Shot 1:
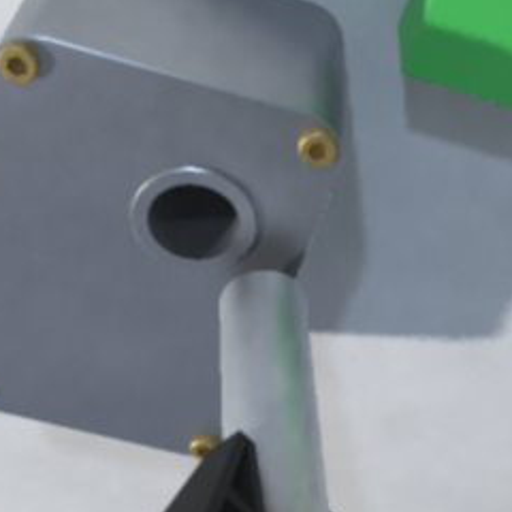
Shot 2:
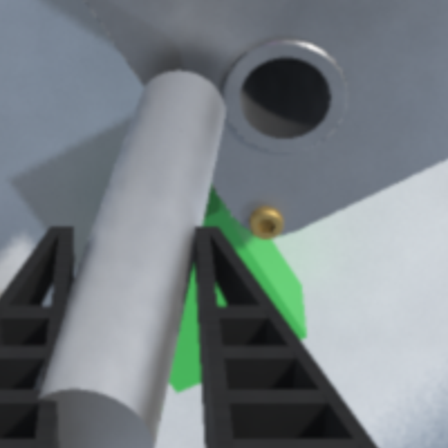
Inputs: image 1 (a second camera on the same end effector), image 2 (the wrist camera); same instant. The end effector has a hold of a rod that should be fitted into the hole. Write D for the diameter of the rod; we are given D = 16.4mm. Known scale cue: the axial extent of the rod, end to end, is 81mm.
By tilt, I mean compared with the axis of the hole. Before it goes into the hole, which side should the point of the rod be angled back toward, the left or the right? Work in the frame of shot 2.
It should be angled back toward the left.
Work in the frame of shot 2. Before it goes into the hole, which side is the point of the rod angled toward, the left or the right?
It's angled toward the right.
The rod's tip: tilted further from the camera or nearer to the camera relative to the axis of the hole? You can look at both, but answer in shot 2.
nearer
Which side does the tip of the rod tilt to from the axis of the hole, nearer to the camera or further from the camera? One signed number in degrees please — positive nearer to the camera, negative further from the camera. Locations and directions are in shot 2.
+3
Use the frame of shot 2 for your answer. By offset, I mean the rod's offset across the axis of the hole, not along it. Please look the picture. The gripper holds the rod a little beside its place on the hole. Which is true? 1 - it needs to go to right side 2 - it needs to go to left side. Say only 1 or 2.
1
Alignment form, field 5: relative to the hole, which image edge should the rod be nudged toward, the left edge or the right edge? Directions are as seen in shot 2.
Right edge
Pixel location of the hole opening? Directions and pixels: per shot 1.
(193, 223)
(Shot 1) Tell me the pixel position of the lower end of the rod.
(262, 303)
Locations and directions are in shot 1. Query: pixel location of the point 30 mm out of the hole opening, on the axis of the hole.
(172, 330)
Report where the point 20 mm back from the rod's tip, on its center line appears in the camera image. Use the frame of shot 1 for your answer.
(267, 379)
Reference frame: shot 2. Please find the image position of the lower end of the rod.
(181, 109)
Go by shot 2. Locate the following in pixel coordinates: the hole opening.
(285, 98)
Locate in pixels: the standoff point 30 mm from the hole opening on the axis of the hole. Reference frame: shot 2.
(293, 178)
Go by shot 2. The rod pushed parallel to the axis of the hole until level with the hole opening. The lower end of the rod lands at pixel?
(182, 97)
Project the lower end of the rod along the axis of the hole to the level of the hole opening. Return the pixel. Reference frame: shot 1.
(264, 285)
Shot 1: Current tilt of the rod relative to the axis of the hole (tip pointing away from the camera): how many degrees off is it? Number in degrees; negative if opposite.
-1
